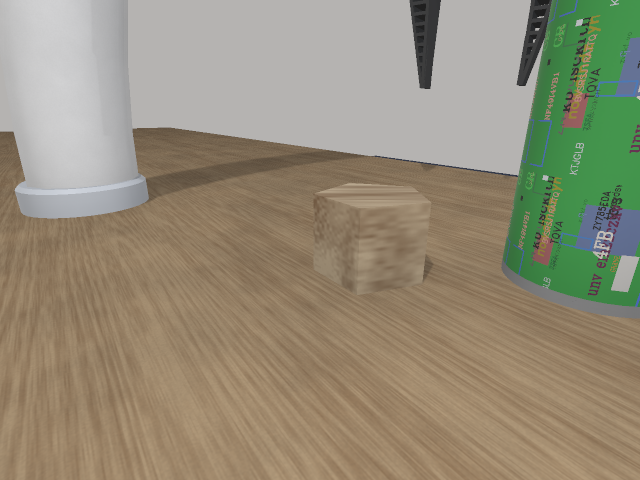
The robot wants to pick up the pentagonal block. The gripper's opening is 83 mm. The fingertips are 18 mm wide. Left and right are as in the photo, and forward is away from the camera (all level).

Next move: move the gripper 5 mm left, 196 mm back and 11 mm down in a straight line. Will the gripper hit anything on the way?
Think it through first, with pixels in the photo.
Path of the gripper's tip: (469, 87) to (626, 86)
Height above the table: 94 mm to 83 mm
Nothing is in the way.
Answer: No
